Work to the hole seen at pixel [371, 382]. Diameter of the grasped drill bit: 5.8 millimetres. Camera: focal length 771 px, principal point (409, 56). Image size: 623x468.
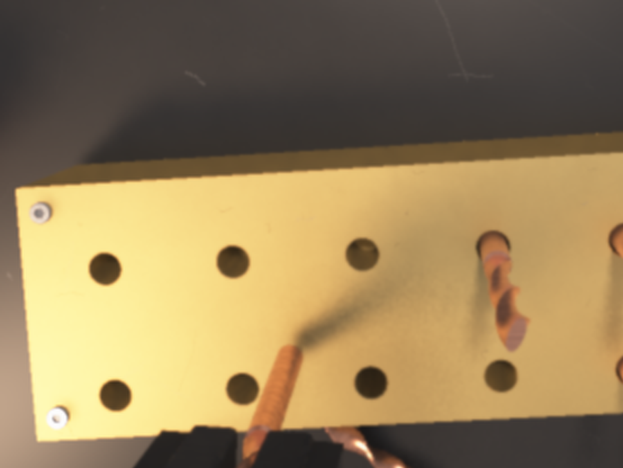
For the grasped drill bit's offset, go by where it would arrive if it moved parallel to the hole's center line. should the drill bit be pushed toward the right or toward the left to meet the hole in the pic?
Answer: toward the right

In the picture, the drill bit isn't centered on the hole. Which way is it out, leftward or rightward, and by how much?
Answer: Leftward, 19 mm

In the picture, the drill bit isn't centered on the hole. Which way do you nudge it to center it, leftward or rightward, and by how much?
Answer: Rightward, 19 mm

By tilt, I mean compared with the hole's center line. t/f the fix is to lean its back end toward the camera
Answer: true

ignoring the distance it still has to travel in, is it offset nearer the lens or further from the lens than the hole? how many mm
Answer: nearer the lens, 2 mm
